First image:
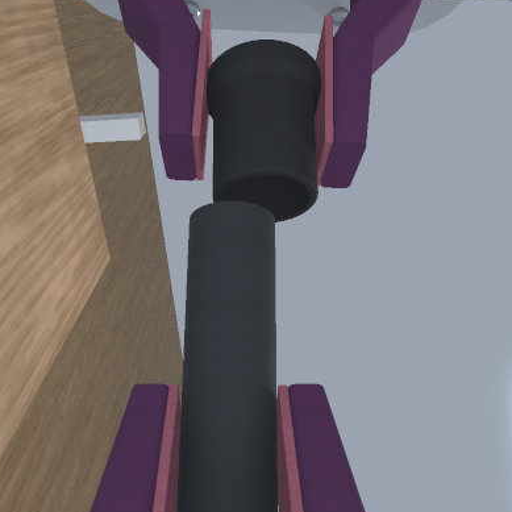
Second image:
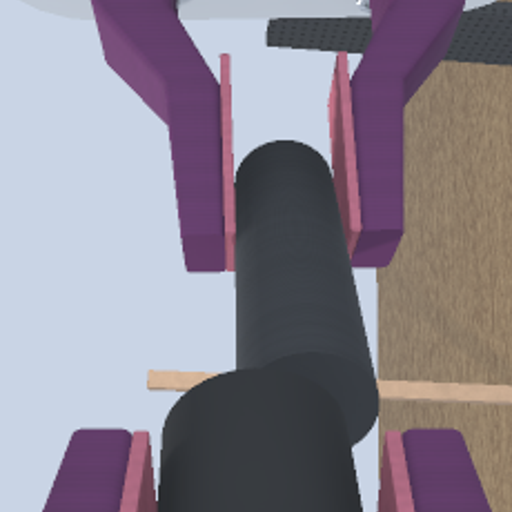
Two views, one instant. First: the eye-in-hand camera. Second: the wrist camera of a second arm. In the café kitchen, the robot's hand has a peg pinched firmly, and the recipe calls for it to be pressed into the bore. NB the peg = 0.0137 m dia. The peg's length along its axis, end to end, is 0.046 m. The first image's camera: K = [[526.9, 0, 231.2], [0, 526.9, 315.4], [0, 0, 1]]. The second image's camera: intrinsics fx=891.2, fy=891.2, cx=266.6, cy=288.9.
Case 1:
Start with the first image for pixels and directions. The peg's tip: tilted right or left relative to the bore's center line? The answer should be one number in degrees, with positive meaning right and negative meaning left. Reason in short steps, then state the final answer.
Tip at [232, 222]
30 mm back along its center line: [228, 411]
If it were straight, that would be at [231, 411]
The difference has a component of 3.1 px left
At about 6.98 px/mm, that's 3.1 / 6.98 = 0.4 mm
Its tail end leans asin(0.4 / 30) = 1° that way, so its tip points right
Answer: 1
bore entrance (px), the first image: [265, 199]
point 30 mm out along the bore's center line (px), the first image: [268, 384]
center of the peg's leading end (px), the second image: [308, 408]
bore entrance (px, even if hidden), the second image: [255, 437]
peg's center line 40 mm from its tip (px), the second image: [285, 207]
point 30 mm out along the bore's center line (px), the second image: [244, 261]
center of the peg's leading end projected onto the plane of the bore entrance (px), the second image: [312, 437]
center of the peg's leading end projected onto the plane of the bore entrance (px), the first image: [232, 200]
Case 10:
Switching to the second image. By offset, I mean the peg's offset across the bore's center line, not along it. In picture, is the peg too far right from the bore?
Yes
